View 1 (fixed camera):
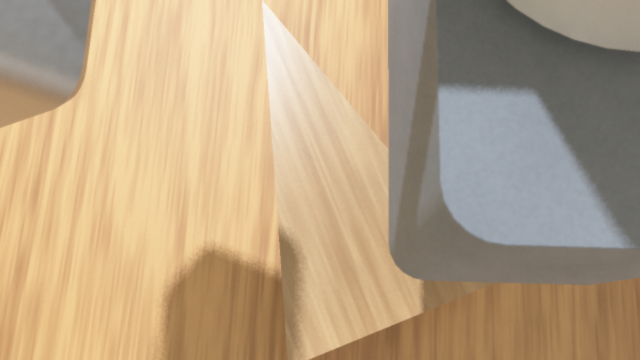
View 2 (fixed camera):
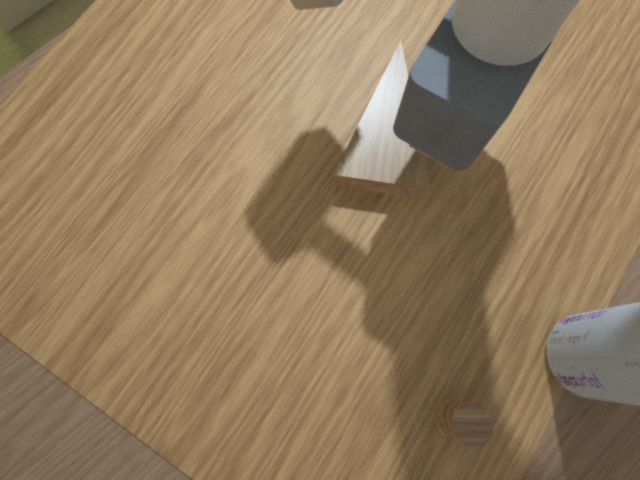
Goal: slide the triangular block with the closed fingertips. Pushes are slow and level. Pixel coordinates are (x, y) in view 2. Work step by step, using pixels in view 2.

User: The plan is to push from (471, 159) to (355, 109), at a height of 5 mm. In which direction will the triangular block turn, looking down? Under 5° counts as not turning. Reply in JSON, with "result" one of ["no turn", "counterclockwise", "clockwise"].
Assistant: Center of mass: (386, 138)
Looking along the push, its line passes 15 mm right of the center of mass.
Pushing on the right turns it counterclockwise.
Answer: {"result": "counterclockwise"}
